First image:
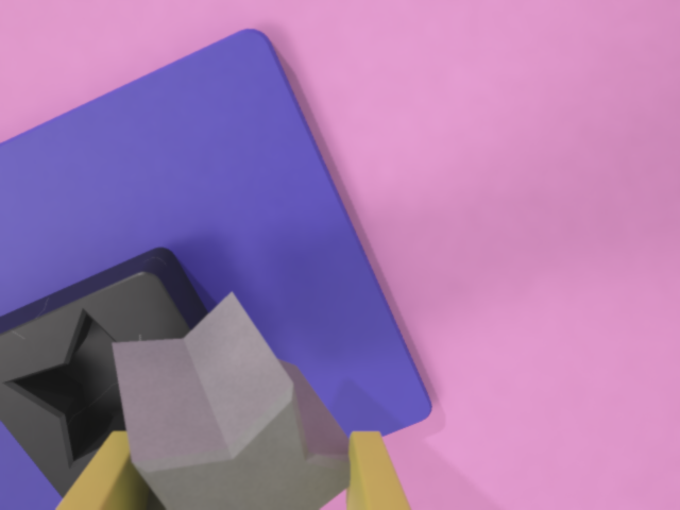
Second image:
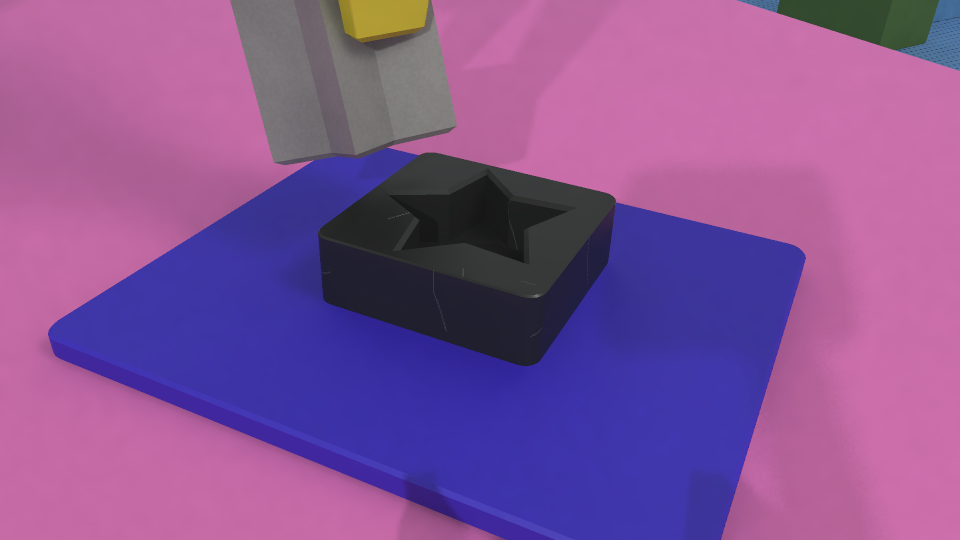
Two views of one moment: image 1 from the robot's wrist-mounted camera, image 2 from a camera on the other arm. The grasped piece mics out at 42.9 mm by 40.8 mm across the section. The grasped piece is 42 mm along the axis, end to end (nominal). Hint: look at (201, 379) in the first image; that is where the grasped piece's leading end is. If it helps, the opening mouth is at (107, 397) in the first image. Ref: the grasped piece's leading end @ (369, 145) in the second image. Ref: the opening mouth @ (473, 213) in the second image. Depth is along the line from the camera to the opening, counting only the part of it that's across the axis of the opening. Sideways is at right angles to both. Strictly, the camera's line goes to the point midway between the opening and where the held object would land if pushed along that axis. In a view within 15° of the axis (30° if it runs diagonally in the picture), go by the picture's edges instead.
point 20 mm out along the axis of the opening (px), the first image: (80, 451)
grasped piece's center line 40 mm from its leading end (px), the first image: (250, 498)
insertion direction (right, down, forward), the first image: [-0.07, -0.35, 0.93]
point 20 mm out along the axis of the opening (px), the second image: (476, 132)
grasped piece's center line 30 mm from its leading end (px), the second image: (339, 15)
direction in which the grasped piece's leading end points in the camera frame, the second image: [0.19, 0.94, 0.28]
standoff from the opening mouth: 11 mm
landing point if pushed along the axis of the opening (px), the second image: (371, 186)
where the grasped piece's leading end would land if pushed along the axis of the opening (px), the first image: (208, 355)
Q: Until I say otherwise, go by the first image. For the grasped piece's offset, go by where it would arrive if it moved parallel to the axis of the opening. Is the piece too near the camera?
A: Yes
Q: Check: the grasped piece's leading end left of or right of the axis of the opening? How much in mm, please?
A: right, 19 mm
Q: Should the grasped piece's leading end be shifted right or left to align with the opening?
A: left
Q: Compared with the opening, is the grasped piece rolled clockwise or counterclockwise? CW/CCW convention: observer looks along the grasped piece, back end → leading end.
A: clockwise
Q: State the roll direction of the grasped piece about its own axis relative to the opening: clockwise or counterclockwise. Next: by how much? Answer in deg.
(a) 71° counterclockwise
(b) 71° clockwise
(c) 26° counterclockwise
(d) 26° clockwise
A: d
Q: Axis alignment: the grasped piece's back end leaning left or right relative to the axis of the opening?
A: right
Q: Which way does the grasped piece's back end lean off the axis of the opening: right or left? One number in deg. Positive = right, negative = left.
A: 18
